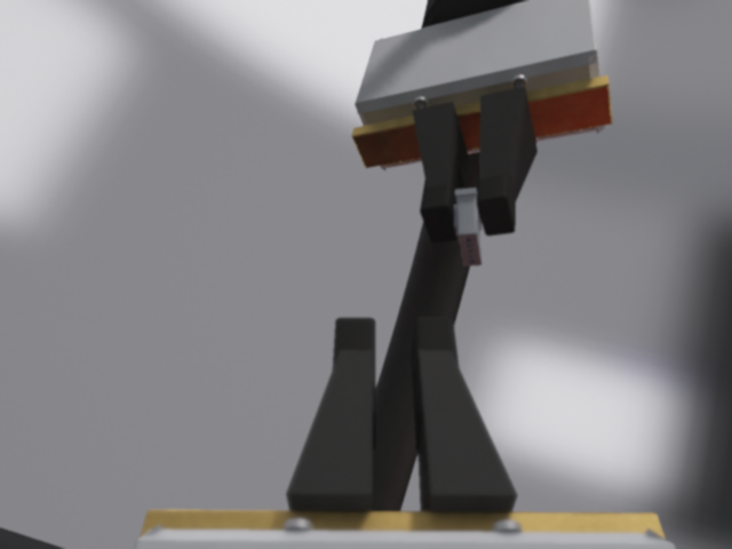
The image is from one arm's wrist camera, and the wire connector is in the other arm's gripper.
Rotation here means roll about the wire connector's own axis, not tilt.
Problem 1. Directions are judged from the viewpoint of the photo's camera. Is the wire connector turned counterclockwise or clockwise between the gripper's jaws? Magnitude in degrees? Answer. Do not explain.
clockwise, 8.0°

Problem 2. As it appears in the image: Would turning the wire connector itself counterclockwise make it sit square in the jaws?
yes
